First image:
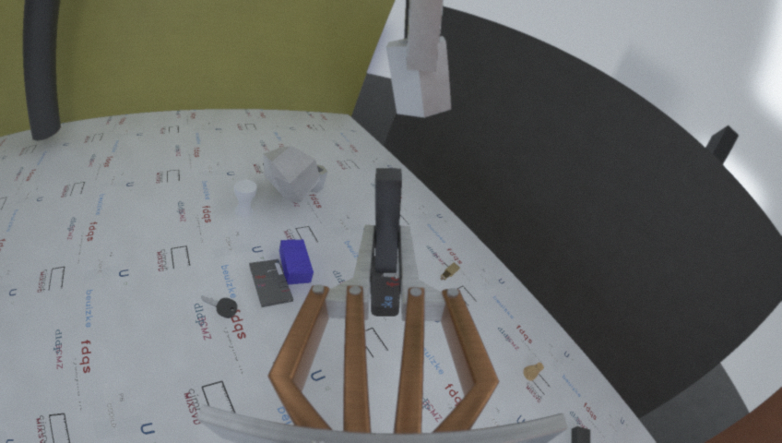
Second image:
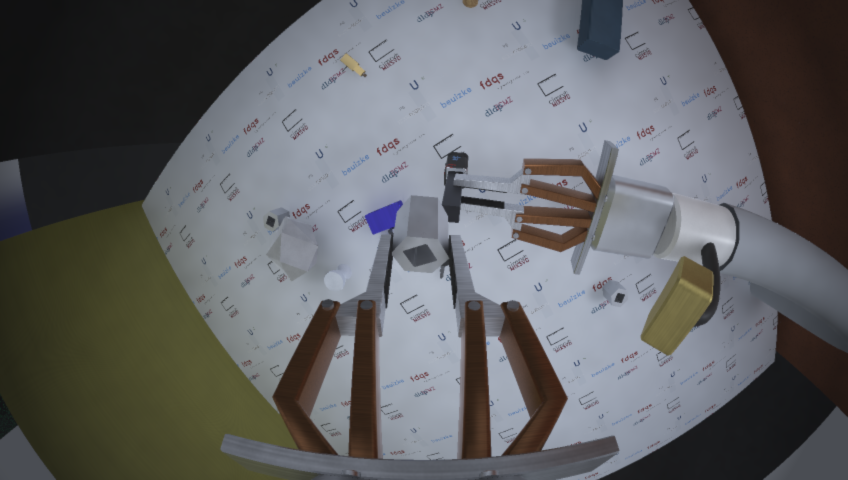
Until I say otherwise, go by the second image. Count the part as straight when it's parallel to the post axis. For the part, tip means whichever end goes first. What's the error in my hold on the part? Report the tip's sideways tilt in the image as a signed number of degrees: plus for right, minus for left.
-8°
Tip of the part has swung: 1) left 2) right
1
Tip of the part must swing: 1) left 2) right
2
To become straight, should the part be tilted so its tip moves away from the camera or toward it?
It should be tilted so its tip moves away from the camera.
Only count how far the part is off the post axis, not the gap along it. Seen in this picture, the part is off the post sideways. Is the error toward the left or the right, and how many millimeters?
Toward the left, 17 mm
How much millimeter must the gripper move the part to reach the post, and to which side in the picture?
17 mm to the right
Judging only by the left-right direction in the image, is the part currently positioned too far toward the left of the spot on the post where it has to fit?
Yes
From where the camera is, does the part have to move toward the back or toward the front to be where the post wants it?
back
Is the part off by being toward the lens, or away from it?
Toward the lens, 14 mm.
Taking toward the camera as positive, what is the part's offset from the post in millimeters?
14 mm
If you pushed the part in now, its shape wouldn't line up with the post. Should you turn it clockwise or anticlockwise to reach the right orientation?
Turn it clockwise.
